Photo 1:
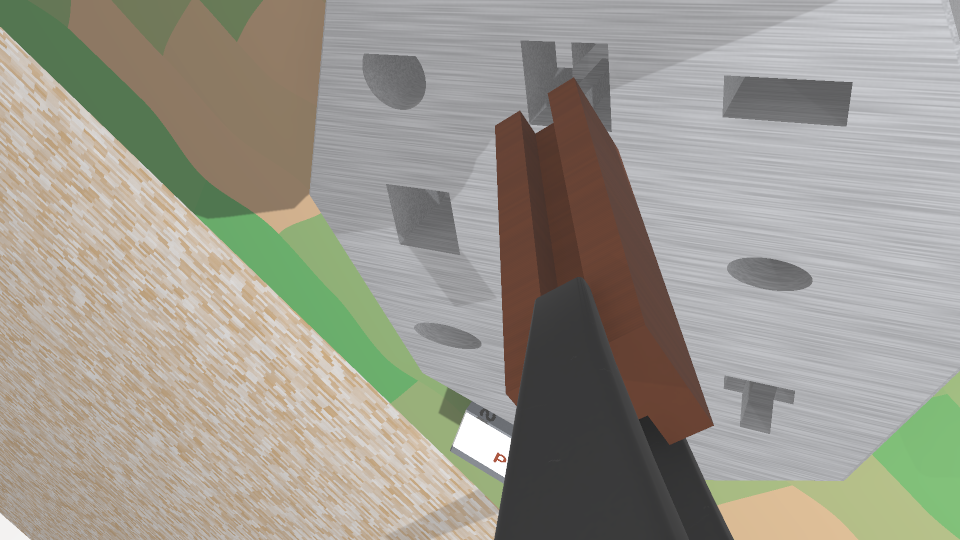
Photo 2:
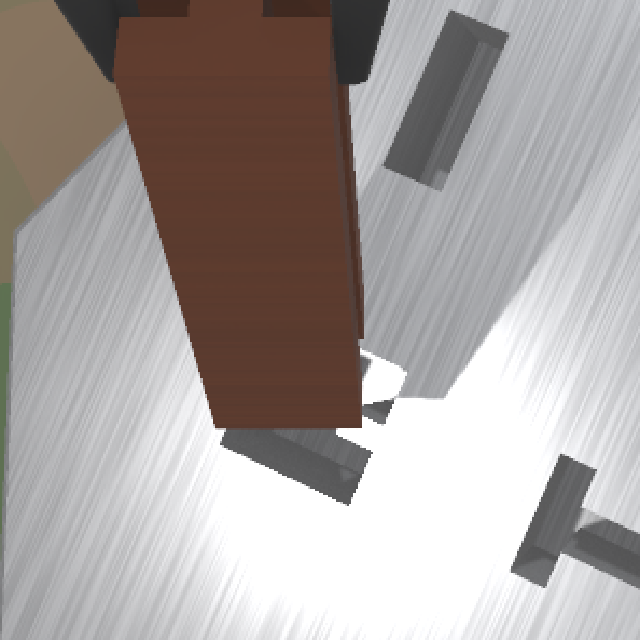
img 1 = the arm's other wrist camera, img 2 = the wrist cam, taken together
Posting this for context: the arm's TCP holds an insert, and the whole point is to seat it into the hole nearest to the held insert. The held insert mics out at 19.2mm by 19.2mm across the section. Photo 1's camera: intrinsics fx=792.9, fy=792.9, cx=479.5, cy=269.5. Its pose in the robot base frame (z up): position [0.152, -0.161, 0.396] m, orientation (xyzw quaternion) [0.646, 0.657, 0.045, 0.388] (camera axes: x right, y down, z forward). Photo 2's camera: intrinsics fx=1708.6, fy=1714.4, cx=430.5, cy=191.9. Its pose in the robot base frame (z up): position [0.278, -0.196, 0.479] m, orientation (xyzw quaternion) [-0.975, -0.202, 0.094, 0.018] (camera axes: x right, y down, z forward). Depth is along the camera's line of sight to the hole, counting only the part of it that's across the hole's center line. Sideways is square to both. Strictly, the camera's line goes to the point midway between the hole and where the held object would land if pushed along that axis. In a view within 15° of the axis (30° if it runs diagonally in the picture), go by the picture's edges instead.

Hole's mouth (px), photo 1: x=566, y=86
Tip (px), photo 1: x=557, y=137
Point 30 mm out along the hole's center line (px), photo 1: x=513, y=142
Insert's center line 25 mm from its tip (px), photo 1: x=568, y=192
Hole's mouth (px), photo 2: x=312, y=408
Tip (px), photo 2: x=291, y=362
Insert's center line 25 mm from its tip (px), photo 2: x=277, y=277
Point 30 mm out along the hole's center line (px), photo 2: x=257, y=419
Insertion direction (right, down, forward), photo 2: [0.18, 0.07, 0.98]
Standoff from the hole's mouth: 25.7 mm
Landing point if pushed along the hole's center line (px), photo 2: x=335, y=357
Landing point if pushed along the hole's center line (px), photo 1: x=598, y=89
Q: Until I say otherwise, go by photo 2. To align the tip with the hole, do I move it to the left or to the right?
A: Left
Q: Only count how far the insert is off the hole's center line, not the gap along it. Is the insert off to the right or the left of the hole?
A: It's off to the right.
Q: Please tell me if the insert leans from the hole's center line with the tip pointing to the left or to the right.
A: Left
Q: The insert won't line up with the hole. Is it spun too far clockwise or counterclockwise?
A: It's spun 26.2° too far counterclockwise.
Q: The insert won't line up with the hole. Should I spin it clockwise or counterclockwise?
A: Spin it 26.2° clockwise.
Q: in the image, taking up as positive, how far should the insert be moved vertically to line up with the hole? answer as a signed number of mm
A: -7.4 mm
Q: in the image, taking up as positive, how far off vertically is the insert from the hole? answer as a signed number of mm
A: +7.4 mm
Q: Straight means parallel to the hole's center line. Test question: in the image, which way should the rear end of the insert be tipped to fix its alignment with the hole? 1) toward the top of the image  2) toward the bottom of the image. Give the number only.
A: 2
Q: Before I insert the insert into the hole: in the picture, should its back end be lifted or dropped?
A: Dropped
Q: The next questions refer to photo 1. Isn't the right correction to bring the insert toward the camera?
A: No
